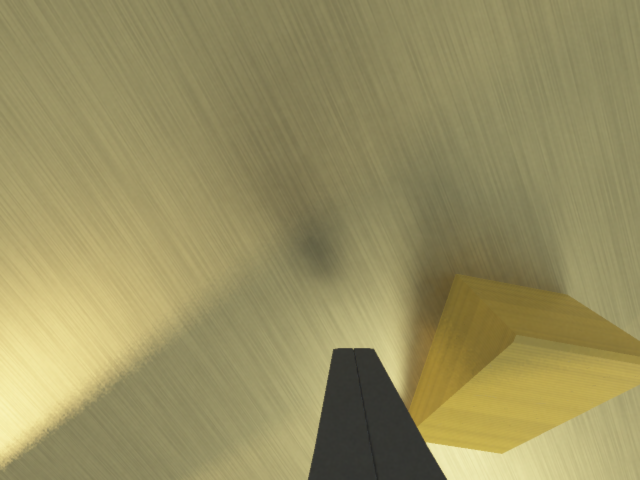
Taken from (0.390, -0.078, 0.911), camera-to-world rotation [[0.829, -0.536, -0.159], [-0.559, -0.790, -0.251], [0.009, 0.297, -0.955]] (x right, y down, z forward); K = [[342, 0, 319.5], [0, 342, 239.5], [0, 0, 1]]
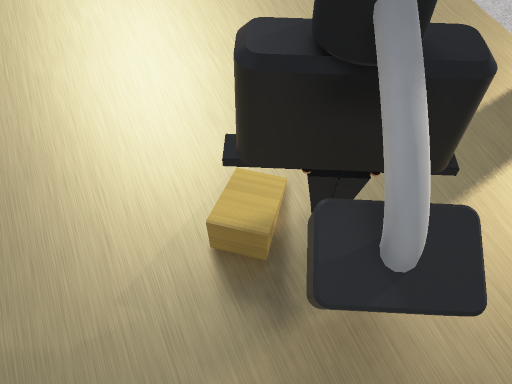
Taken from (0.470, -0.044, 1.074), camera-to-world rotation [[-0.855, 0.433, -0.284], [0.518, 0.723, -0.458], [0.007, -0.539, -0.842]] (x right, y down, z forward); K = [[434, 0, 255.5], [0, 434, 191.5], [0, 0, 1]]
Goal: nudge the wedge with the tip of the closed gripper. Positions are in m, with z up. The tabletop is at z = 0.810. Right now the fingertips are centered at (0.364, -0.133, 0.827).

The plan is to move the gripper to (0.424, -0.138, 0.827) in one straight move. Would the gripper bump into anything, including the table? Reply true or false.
true

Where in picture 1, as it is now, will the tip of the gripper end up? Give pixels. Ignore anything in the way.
(557, 256)

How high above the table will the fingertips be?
0.017 m
